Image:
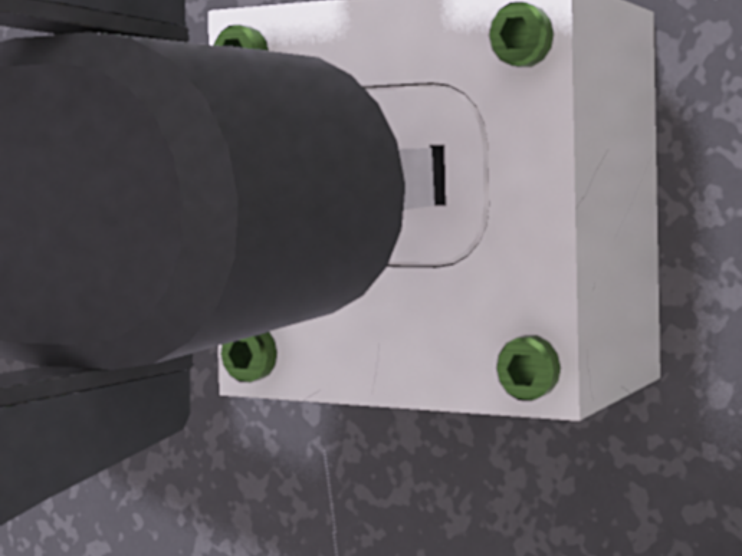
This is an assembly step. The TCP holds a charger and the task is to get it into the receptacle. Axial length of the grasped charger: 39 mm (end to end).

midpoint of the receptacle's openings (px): [389, 176]
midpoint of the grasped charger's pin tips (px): [378, 177]
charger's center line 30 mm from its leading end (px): [145, 196]
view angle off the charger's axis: 36.2 degrees
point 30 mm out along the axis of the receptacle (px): [152, 178]
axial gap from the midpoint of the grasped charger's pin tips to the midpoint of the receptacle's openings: 1.9 mm
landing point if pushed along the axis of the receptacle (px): [389, 177]
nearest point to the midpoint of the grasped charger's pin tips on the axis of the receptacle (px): [378, 176]
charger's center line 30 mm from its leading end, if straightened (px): [132, 180]

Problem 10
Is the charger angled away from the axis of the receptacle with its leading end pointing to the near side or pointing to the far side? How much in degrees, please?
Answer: far side, 2.6 degrees

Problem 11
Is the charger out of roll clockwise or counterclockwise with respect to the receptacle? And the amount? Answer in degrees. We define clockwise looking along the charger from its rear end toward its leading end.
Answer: 0.0 degrees

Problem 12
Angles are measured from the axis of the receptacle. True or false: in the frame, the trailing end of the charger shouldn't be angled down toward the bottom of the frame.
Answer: True

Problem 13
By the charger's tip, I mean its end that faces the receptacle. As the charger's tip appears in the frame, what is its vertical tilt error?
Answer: Tip tilted up

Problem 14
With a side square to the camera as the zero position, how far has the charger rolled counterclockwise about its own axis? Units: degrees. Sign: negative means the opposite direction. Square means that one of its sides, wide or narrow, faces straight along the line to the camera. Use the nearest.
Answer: -3.1
